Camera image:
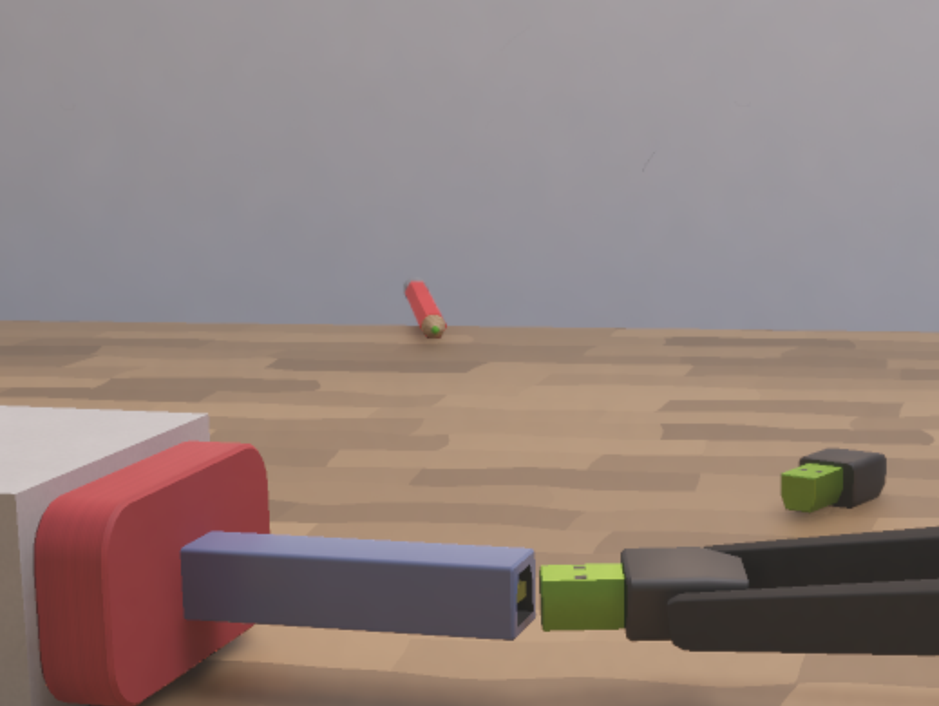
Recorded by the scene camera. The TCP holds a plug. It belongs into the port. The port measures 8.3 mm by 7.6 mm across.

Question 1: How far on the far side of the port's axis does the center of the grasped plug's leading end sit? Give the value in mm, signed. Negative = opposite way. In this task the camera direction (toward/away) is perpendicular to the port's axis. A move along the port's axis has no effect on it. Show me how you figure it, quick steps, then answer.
Tip at (540, 596), port at (525, 594)
Gap along the axis ≈ 2.6 mm
Pushed straight in, it lands at (523, 595)
Its miss has a component of 1.5 px closer to the camera
Scale that way ≈ 1.92 px/mm
Offset = 1.5 / 1.92 = 0.8 mm
=> -0.8
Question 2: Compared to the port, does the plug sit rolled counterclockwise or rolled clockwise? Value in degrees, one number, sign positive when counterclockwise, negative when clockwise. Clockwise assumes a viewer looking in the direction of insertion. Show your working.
Across its tip, its midline runs from (540, 573) to (540, 619)
Matched to the port, that would run from (540, 571) to (540, 621)
So it's rolled about 9° counterclockwise
=> +9
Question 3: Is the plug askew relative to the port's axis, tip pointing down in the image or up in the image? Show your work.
Tip at (540, 596)
20 mm back along its center line: (679, 593)
If it were straight, that would be at (676, 604)
The difference has a component of 11.9 px up in the image
At about 7.03 px/mm, that's 11.9 / 7.03 = 1.7 mm
Its back end leans asin(1.7 / 20) = 5° that way, so its tip points down in the image
=> down
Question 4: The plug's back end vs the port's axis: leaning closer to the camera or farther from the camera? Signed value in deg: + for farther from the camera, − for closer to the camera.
+17
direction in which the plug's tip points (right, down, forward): [-1.00, 0.02, -0.07]
